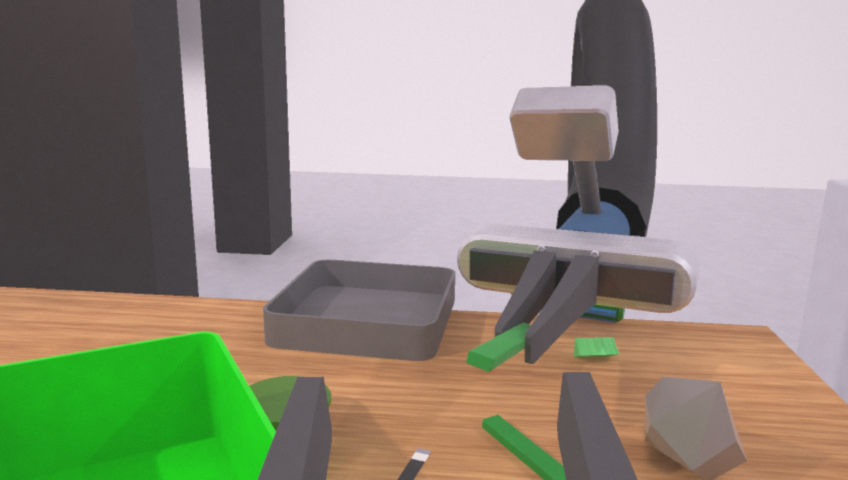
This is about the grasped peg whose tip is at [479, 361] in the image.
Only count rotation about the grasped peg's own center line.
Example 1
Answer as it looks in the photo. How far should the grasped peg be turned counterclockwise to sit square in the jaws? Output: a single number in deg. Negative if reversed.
+11
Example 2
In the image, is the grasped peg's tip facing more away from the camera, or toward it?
toward
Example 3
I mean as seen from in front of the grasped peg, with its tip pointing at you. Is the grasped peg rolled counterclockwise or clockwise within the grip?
clockwise
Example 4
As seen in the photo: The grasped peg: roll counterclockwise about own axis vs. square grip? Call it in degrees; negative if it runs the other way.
-11
